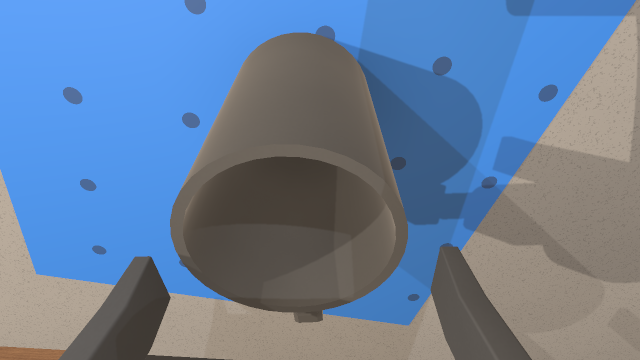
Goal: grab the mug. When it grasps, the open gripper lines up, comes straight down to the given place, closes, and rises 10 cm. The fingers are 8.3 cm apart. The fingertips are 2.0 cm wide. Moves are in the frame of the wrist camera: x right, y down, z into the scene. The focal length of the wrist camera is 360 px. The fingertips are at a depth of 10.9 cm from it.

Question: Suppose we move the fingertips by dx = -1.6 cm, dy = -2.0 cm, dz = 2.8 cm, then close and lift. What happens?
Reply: A finger hits the mug on the way in.

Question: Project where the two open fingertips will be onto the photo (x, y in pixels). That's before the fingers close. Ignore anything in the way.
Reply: [152, 206] and [369, 198]

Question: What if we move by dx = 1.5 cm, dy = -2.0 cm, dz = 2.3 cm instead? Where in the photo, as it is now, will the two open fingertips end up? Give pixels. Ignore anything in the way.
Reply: [230, 208] and [456, 200]
